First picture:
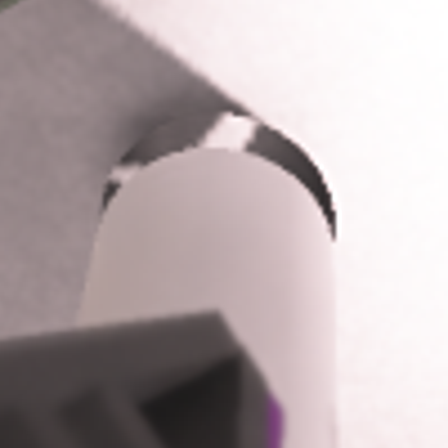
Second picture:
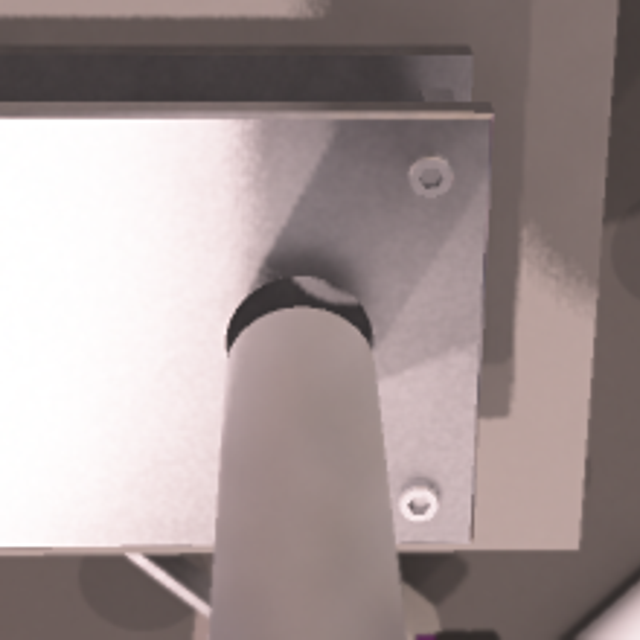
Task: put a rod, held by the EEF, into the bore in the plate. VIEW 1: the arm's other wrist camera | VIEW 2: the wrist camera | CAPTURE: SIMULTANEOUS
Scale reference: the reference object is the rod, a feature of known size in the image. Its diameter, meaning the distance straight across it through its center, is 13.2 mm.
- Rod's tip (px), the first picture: [214, 261]
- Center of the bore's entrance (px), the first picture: [217, 226]
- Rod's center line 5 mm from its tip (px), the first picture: [211, 298]
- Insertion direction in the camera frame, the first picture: [-0.03, -0.48, 0.88]
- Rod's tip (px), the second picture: [300, 374]
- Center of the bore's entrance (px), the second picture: [299, 342]
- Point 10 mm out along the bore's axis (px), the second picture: [301, 406]
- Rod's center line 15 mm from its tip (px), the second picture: [303, 482]
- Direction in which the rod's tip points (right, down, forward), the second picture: [-0.04, -0.28, 0.96]
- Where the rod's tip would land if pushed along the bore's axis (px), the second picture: [299, 342]
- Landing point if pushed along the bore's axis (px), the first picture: [218, 226]
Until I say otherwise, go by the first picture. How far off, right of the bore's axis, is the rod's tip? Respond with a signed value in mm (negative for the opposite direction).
0.0
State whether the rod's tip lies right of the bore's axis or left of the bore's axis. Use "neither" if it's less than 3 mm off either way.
neither
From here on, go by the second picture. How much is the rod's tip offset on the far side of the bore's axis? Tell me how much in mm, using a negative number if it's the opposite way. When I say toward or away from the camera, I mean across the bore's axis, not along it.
0.0
